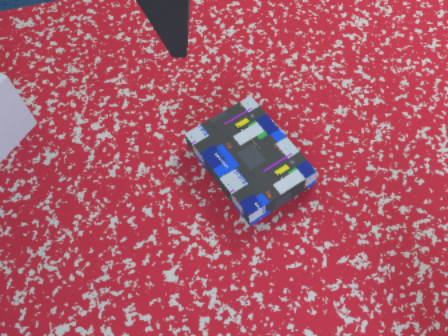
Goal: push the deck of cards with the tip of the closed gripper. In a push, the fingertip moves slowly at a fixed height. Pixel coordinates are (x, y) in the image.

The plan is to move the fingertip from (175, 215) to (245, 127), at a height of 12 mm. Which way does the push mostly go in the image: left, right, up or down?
up

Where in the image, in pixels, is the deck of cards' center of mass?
(250, 158)

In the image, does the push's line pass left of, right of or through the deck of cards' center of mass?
Left of it

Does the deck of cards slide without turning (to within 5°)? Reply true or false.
false
